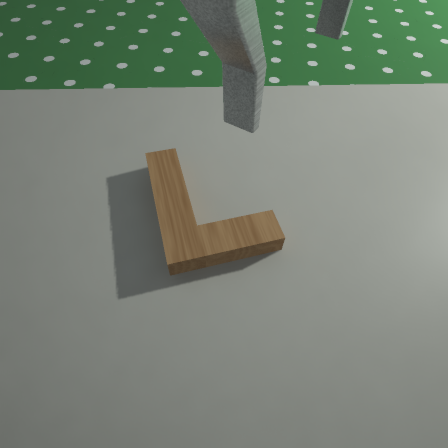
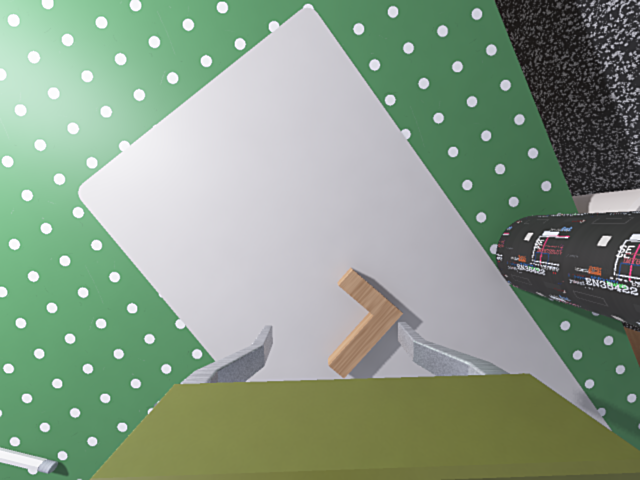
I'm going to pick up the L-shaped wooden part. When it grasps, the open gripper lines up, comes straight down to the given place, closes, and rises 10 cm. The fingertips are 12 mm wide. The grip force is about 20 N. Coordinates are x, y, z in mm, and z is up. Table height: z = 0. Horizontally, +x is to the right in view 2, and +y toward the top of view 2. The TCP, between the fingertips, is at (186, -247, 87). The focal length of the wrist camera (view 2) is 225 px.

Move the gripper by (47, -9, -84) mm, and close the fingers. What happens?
It's held firmly, and lifts cleanly.

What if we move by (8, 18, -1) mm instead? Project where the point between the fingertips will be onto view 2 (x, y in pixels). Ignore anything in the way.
(348, 303)

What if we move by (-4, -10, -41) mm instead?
(325, 319)

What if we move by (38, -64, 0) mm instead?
(395, 431)

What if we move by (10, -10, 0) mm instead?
(351, 349)

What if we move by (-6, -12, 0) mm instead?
(325, 352)

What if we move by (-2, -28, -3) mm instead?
(332, 375)
